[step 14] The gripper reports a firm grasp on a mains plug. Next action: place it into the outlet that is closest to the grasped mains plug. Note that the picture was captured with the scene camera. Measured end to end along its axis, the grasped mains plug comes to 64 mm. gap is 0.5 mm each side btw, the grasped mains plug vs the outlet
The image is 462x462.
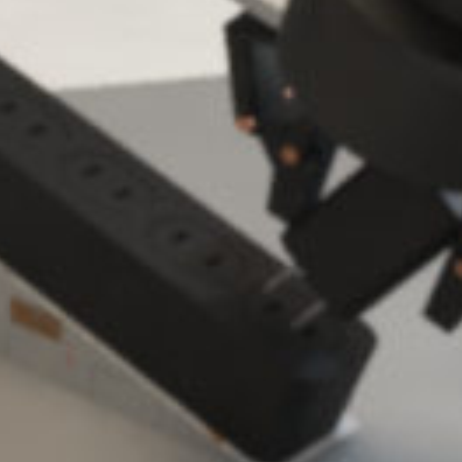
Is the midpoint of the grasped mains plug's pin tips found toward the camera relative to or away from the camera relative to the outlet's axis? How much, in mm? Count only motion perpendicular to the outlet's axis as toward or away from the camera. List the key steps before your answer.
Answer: Leading end at [283, 305], outlet at [291, 319]
Gap along the axis ≈ 4.7 mm
Pushed straight in, it lands at [277, 318]
Its miss has a component of 5.3 px toward the camera
Scale that way ≈ 1.97 px/mm
Offset = 5.3 / 1.97 = 2.7 mm
So: toward, 2.7 mm
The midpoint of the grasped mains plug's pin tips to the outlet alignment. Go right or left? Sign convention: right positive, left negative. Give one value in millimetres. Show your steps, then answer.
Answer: Leading end at [283, 305], outlet at [291, 319]
Gap along the axis ≈ 4.7 mm
Pushed straight in, it lands at [277, 318]
Its miss has a component of 12.9 px left
Scale that way ≈ 3.62 px/mm
Offset = 12.9 / 3.62 = 3.6 mm
So: 3.6
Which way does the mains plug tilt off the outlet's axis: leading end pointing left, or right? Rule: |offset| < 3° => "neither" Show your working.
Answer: Leading end at [283, 305]
50 mm back along its center line: [410, 203]
If it were straight, that would be at [348, 158]
The difference has a component of 74.6 px right
At about 3.87 px/mm, that's 74.6 / 3.87 = 19.3 mm
Its tail end leans asin(19.3 / 50) = 23° that way, so its leading end points left
So: left
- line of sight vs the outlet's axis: 57°
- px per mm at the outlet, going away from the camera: 2.0
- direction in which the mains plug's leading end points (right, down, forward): [-0.59, 0.55, 0.59]
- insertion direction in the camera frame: [-0.28, 0.78, 0.56]
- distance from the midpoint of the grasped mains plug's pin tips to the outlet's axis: 4.5 mm
